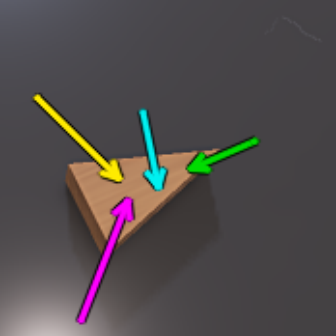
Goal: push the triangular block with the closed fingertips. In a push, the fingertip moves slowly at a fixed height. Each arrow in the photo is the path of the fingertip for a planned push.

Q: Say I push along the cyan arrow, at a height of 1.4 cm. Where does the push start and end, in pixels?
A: From (143, 112) to (158, 186)

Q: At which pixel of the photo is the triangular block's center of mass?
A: (129, 194)

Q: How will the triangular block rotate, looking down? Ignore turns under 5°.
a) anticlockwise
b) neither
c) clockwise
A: c
